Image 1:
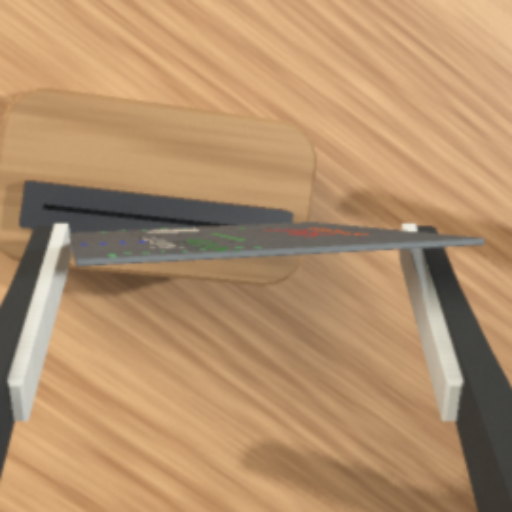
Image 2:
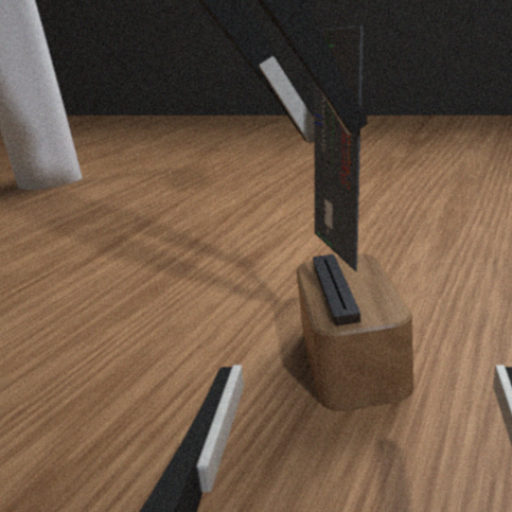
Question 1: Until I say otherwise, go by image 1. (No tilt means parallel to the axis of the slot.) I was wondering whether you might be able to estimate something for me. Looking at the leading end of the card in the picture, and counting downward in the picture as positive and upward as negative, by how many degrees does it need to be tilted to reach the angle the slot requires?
-6°
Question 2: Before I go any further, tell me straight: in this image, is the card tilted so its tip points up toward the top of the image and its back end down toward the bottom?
No
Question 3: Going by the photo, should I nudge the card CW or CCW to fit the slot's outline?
Nudge it 9° CW.
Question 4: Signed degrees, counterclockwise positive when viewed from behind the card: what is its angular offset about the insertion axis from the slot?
+9
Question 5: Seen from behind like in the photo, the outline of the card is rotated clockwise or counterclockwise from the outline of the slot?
counterclockwise
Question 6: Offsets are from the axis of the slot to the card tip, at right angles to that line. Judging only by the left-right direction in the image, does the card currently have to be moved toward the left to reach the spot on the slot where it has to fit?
Yes
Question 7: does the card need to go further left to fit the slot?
yes
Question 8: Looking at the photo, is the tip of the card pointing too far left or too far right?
It's pointing too far right.
